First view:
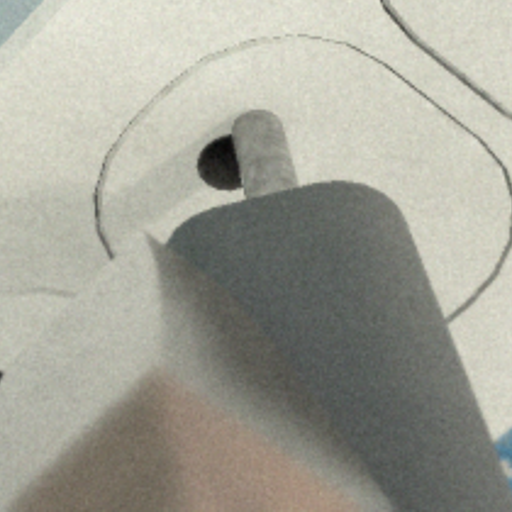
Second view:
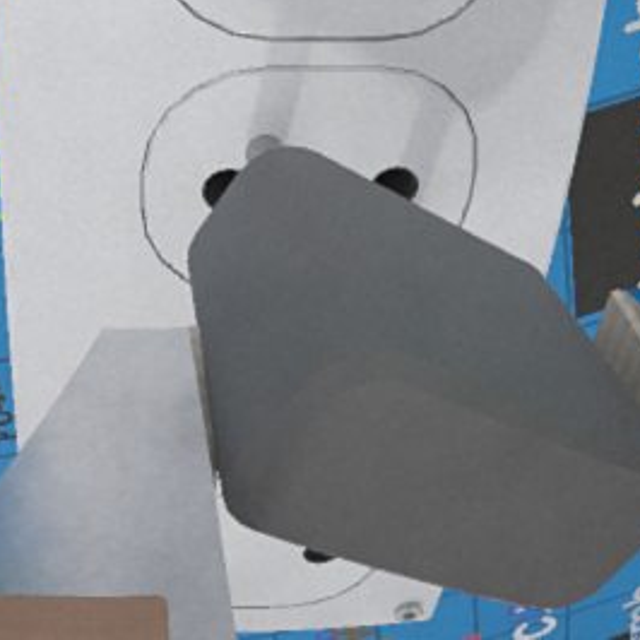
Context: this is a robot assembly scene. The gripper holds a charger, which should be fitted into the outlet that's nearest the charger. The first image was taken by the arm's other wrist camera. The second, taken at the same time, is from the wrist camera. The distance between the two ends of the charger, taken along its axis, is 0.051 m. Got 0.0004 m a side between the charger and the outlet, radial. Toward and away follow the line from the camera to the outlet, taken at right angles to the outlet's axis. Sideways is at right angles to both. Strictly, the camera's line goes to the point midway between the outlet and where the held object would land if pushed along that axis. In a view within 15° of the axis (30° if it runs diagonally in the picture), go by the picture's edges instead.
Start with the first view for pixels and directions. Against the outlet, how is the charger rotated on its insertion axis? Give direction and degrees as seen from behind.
Clockwise 30°
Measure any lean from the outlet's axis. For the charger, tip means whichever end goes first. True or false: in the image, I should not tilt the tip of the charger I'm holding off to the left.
False
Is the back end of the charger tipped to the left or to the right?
left
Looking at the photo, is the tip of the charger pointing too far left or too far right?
It's pointing too far right.
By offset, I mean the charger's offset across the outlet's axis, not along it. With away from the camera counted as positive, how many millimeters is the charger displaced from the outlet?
-1.8 mm
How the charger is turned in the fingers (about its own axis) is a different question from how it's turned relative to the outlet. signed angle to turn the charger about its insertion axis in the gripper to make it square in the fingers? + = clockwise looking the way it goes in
-30°
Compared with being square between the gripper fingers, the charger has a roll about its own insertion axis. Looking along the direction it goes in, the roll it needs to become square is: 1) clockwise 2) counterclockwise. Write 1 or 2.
2
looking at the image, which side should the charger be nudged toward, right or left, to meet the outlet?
right
